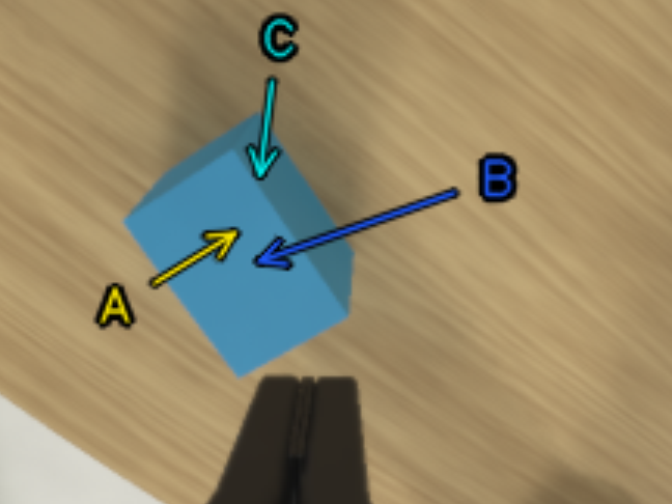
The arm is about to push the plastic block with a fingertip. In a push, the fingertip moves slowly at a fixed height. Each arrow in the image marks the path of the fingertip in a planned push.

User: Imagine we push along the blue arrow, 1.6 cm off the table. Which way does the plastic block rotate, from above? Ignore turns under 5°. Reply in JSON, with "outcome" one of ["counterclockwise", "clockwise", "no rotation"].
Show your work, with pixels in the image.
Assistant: The push goes from (454, 192) to (260, 260).
In the image, it goes mostly left.
The center of mass is at (248, 238). Projected to the push's height, it's at (254, 225).
The push's line passes below the center of mass.
Pushing left, below the center of mass, turns it clockwise.
Answer: {"outcome": "clockwise"}
